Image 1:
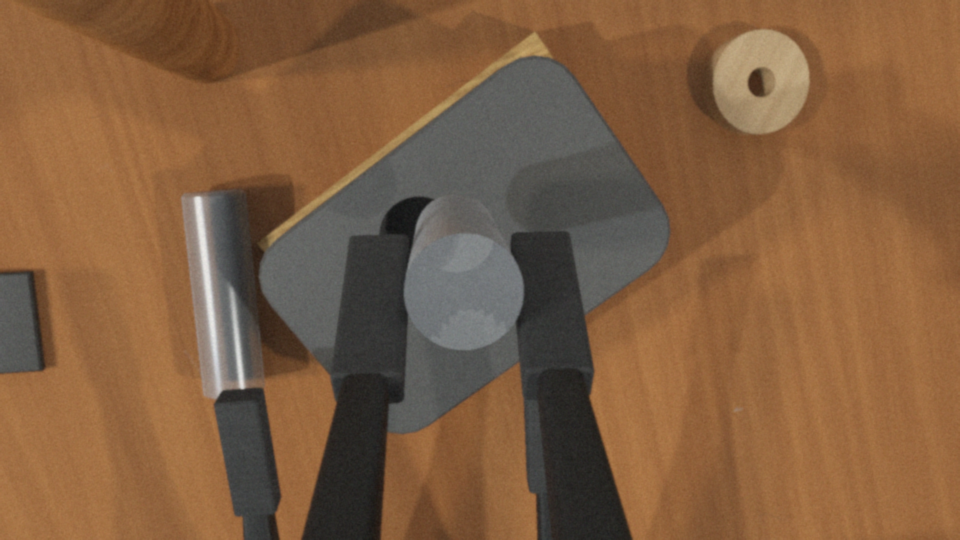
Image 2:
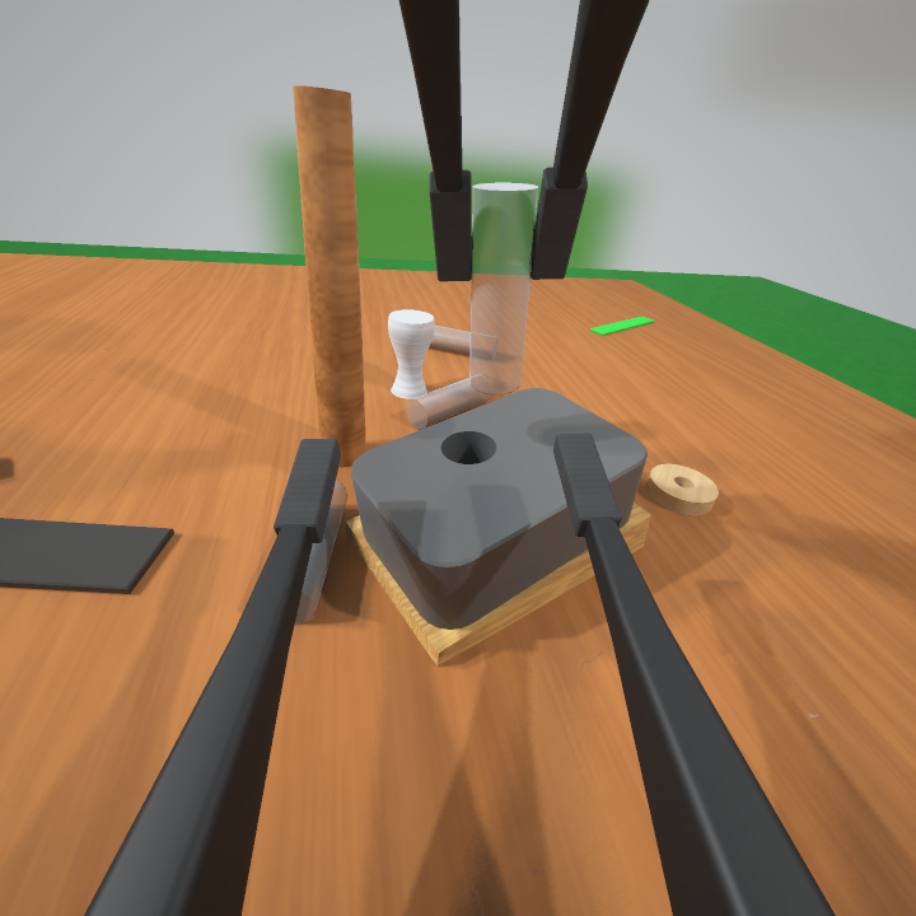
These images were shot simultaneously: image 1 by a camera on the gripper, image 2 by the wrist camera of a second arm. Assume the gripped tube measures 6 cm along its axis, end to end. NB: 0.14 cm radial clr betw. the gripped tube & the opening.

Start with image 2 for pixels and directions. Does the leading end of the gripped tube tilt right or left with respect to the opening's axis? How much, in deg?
Left, 1°
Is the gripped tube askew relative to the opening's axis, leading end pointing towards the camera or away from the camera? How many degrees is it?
Towards, 2°
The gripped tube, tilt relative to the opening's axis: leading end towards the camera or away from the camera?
Towards
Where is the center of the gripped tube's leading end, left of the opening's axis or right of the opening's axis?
Right
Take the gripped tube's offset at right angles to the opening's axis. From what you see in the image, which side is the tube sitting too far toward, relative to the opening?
The right
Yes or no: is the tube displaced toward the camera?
No
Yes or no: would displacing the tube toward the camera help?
Yes
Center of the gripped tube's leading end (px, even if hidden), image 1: [455, 232]
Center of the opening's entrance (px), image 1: [419, 236]
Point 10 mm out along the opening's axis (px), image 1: [417, 243]
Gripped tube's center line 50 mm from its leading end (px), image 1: [462, 278]
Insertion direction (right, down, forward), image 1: [-0.03, -0.22, 0.97]
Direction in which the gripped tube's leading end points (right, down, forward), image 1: [-0.05, -0.19, 0.98]
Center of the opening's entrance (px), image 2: [468, 447]
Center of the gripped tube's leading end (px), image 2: [495, 384]
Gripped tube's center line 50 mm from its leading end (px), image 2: [503, 227]
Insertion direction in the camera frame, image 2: [0.02, 0.79, 0.61]
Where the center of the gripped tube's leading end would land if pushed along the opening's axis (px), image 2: [493, 439]
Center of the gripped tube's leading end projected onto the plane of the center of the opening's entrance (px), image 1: [455, 216]
